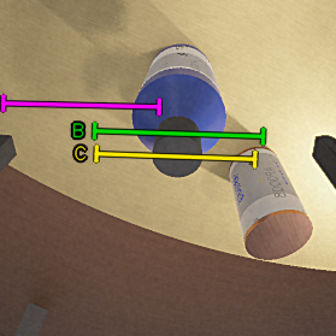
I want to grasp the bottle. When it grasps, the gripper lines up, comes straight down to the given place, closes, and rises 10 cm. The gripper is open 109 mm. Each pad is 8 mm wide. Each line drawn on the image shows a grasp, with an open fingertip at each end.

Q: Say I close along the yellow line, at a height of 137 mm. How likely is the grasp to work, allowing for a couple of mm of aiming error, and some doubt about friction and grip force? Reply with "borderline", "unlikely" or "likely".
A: unlikely
